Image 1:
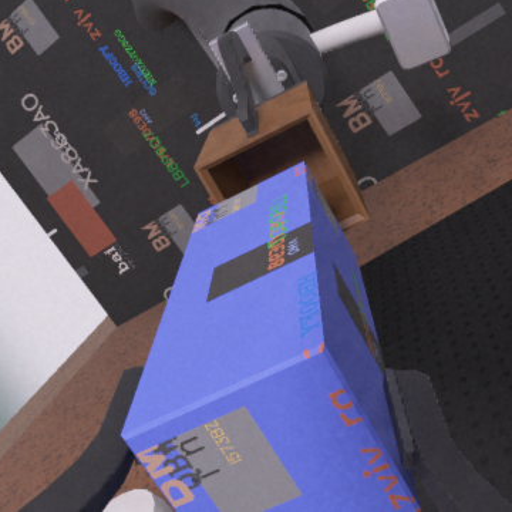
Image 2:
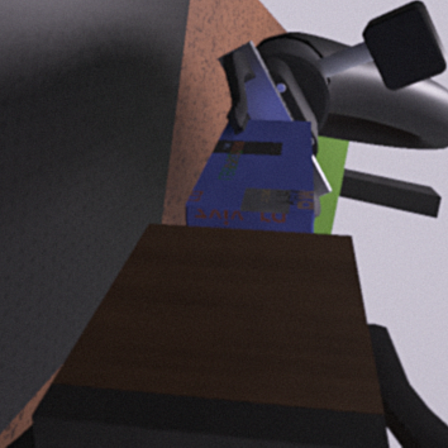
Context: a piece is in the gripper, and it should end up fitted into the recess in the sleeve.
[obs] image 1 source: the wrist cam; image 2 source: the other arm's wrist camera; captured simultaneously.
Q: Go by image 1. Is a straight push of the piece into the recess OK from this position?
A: No. Shift the piece 1.3 mm to the right and 3.6 mm nearer to the camera. Then slide it straight in.

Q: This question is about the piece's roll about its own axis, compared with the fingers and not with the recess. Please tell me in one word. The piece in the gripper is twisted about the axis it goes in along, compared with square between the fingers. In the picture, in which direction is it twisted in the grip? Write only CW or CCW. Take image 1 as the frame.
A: CCW

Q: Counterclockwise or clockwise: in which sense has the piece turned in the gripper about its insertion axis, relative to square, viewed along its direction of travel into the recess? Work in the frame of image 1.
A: Counterclockwise

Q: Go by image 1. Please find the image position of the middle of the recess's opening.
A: (283, 194)

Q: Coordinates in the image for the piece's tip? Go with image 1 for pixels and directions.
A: (278, 235)

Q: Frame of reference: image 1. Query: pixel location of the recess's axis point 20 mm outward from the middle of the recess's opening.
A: (283, 217)

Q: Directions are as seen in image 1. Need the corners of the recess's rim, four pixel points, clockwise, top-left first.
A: (206, 171), (307, 120), (358, 215), (260, 262)

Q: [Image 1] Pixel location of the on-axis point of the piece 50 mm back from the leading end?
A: (277, 333)

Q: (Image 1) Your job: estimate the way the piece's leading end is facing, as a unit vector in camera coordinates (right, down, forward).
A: [0.00, -0.26, 0.97]

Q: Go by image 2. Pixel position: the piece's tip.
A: (248, 267)

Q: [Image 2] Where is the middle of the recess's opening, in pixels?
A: (247, 316)

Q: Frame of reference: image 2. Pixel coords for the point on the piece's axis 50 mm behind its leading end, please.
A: (262, 193)

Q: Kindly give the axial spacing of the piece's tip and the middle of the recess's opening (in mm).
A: 25.4 mm

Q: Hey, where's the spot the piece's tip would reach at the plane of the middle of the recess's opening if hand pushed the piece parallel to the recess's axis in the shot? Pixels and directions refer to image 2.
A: (237, 326)

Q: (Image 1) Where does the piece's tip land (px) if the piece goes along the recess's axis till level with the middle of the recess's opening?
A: (279, 203)
